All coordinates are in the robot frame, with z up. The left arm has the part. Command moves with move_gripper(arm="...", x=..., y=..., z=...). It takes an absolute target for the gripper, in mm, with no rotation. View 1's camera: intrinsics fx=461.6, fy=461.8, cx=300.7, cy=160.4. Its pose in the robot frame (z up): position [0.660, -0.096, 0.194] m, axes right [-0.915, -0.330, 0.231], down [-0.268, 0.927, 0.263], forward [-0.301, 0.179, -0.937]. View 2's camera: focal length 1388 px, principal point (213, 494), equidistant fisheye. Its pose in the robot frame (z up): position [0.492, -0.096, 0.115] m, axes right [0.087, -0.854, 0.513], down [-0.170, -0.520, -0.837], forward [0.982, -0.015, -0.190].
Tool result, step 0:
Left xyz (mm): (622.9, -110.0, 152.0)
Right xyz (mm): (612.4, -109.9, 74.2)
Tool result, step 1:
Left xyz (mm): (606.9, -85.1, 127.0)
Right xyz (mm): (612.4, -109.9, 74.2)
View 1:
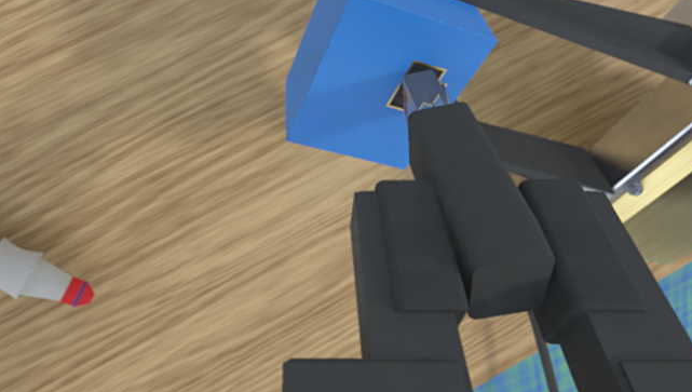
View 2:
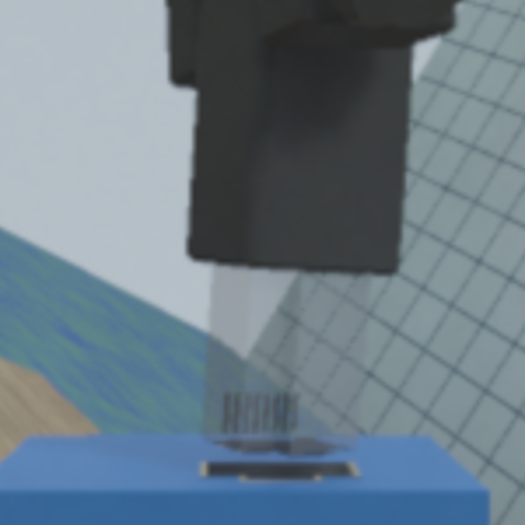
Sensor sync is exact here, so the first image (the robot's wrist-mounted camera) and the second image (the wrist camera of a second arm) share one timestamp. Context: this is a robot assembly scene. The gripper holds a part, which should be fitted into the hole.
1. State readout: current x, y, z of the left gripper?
(606.9, -85.1, 127.0)
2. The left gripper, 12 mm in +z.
move_gripper(arm="left", x=606.9, y=-85.1, z=139.0)
